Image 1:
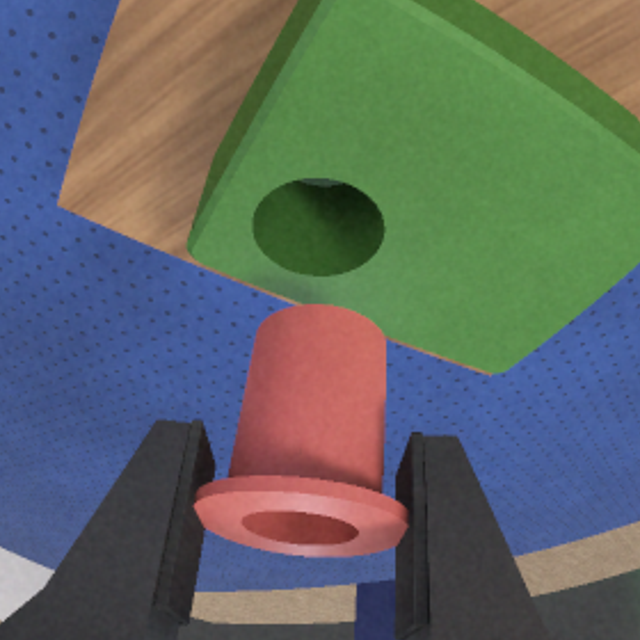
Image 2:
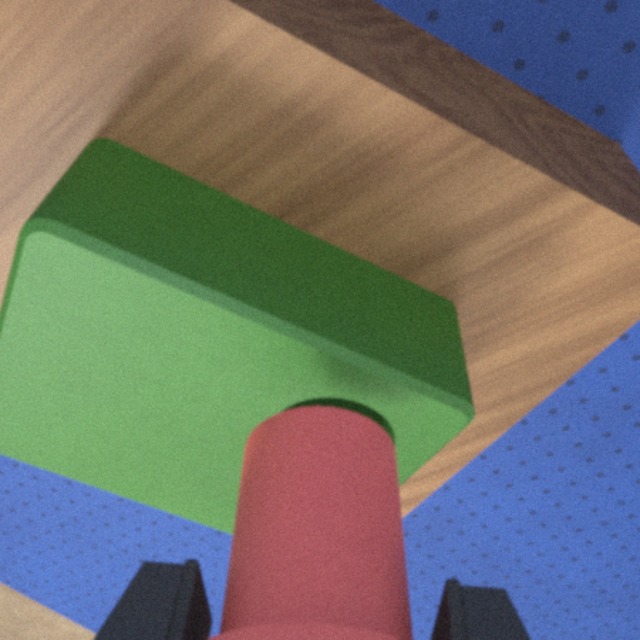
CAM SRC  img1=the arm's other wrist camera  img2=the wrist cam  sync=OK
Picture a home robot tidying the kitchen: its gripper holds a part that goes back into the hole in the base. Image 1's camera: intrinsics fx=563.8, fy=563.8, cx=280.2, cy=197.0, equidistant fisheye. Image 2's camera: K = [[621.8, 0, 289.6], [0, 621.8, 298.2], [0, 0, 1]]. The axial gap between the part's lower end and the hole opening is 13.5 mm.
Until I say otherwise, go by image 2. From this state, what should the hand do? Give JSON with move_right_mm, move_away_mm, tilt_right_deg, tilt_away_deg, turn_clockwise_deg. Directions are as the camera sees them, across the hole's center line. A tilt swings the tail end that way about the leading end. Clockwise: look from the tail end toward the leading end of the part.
{"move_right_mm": 1.7, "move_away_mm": 13.2, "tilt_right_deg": -2, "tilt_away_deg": 0, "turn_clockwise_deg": 0}
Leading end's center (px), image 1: x=320, y=346
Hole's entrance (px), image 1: x=318, y=231
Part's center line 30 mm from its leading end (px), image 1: x=300, y=520
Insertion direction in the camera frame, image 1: [0.09, -0.63, 0.77]
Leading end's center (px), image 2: x=319, y=456
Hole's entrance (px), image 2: x=331, y=440
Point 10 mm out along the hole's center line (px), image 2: x=329, y=490
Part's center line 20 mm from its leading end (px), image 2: x=316, y=597
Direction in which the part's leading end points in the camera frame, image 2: [0.06, -0.63, 0.78]
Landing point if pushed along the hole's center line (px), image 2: x=324, y=387
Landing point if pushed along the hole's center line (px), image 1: x=324, y=285

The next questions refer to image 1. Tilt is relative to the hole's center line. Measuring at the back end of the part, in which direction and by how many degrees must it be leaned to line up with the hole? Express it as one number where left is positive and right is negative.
-2°

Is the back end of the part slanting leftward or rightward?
It slants leftward.

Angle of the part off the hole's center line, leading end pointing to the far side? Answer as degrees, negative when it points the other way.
0
